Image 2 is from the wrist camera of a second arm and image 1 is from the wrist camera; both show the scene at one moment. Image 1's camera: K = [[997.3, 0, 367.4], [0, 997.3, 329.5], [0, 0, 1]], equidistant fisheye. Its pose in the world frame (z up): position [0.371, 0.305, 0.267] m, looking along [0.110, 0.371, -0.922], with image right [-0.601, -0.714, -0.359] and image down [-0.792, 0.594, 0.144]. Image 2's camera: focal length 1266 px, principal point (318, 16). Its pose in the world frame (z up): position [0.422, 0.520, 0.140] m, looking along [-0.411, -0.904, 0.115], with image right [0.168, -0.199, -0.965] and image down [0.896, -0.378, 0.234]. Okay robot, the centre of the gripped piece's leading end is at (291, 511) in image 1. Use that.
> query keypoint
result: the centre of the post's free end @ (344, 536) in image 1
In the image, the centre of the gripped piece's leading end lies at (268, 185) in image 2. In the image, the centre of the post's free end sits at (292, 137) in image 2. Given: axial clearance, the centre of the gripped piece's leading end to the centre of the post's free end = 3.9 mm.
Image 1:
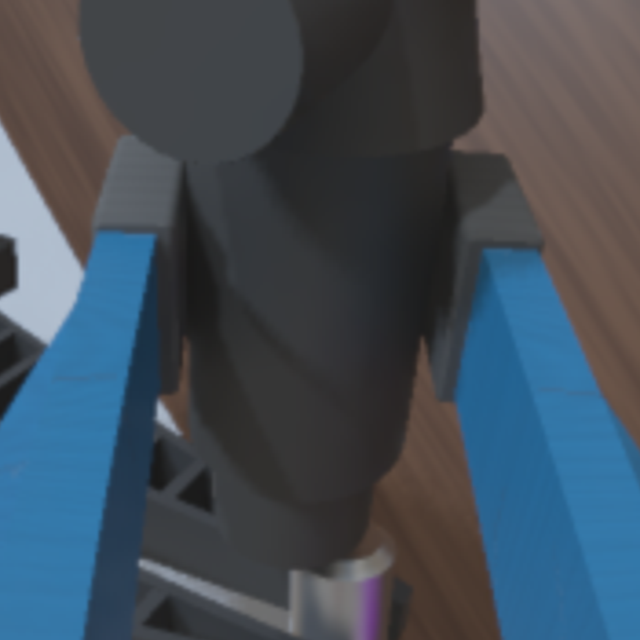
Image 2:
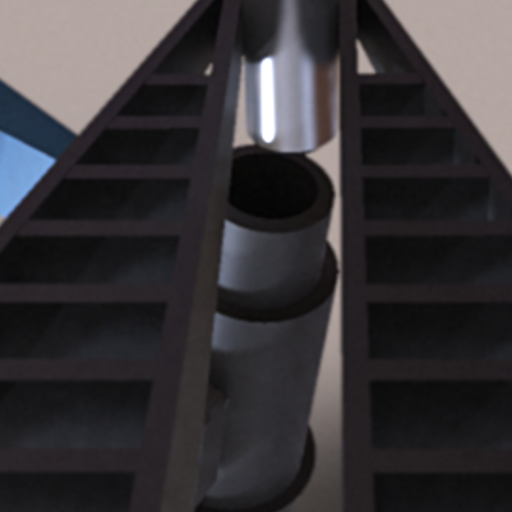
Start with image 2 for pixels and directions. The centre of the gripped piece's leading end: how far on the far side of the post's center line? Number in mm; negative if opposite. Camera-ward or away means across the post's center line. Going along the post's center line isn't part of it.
-5.3
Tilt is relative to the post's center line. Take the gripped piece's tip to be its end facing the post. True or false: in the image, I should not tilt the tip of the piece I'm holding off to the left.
False
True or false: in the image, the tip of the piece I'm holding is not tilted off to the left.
True
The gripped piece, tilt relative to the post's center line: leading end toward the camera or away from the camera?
Toward
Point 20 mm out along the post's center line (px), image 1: (354, 387)
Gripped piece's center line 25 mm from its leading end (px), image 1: (304, 335)
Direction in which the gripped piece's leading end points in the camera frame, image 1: [-0.10, 0.80, 0.59]
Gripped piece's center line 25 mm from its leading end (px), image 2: (247, 322)
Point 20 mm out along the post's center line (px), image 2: (295, 260)
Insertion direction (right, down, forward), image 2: [-0.01, -0.90, -0.44]
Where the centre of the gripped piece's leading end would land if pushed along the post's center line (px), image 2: (267, 159)
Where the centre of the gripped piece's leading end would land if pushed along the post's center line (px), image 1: (291, 538)
